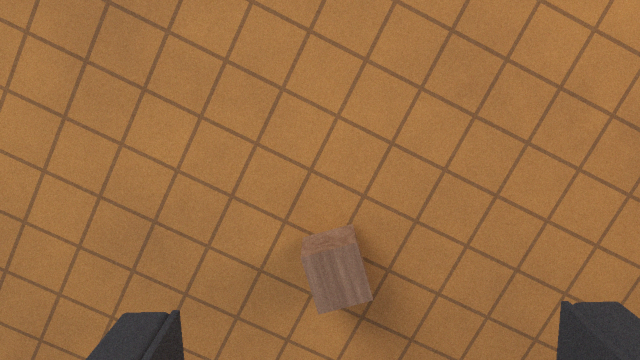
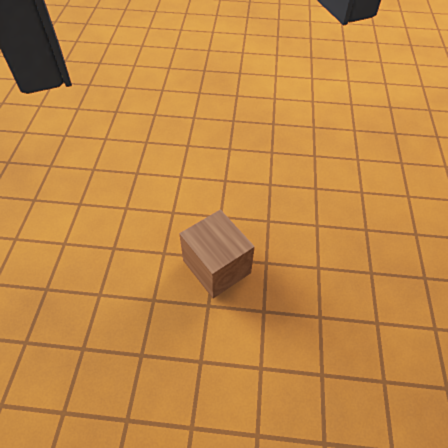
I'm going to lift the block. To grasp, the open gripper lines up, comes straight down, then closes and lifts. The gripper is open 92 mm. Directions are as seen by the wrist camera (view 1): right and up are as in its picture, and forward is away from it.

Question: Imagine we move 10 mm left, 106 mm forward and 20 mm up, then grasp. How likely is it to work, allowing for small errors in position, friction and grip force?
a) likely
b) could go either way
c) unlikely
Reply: b
